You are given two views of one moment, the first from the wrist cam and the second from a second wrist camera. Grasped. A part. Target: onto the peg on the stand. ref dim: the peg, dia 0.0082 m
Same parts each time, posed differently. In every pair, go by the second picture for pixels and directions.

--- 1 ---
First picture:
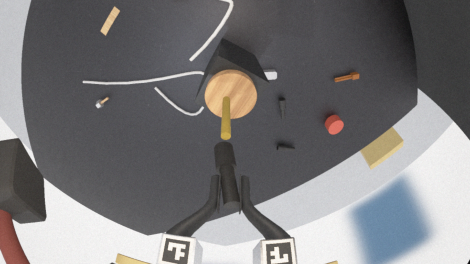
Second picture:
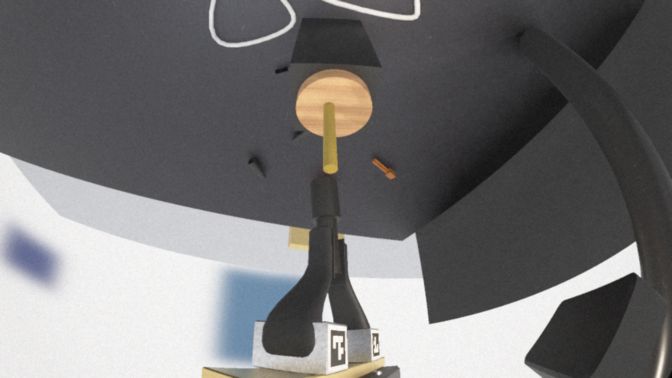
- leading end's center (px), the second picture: (323, 183)

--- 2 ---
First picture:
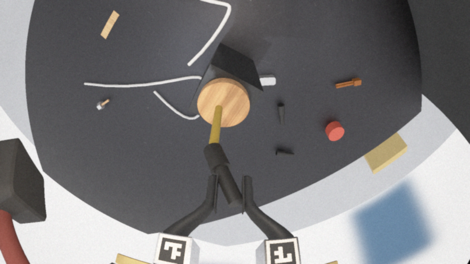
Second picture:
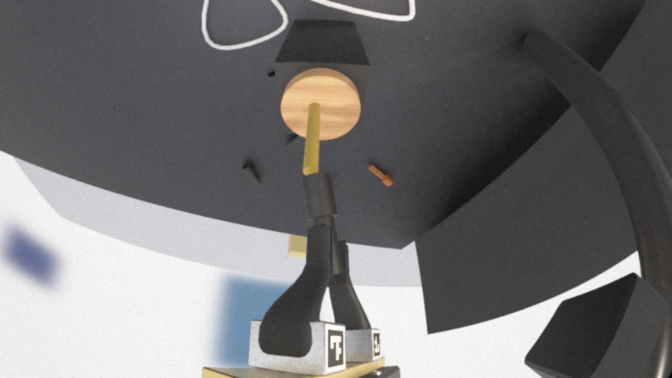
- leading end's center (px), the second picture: (316, 177)

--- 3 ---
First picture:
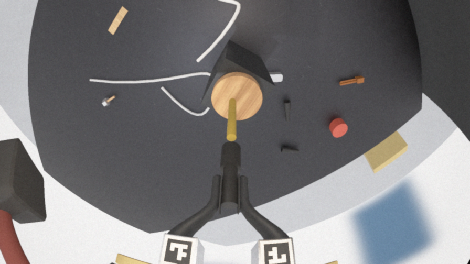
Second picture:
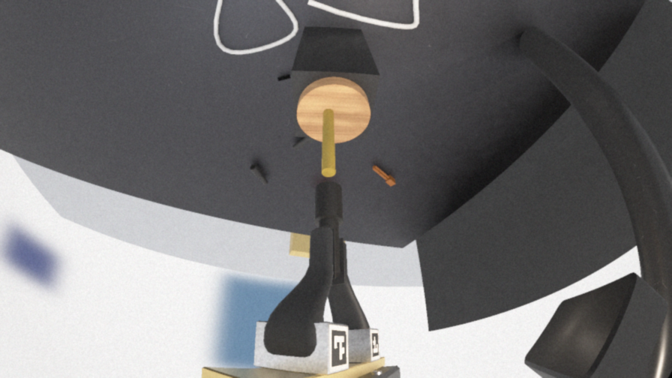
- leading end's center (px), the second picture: (328, 189)

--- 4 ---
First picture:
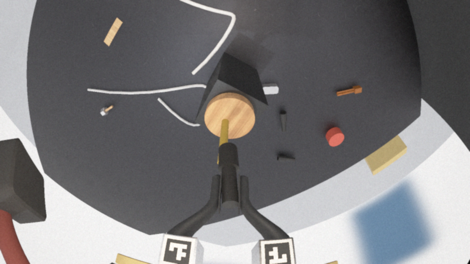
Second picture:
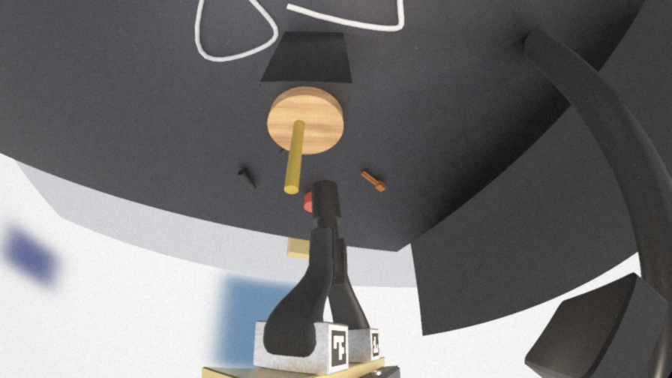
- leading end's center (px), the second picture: (324, 187)

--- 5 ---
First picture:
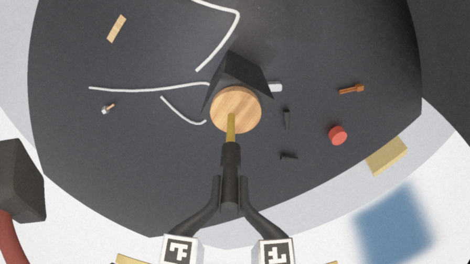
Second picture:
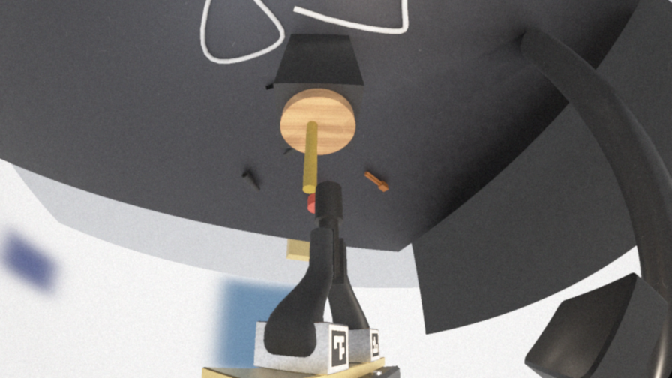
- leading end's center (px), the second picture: (328, 189)

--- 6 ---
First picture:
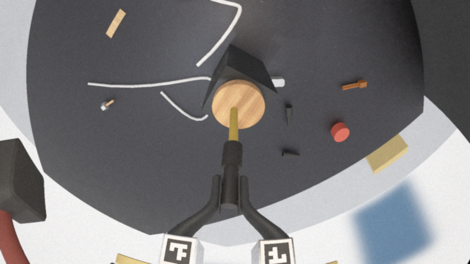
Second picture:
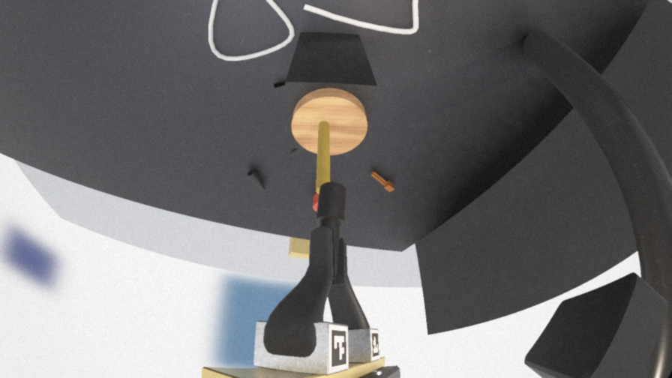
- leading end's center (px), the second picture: (332, 189)
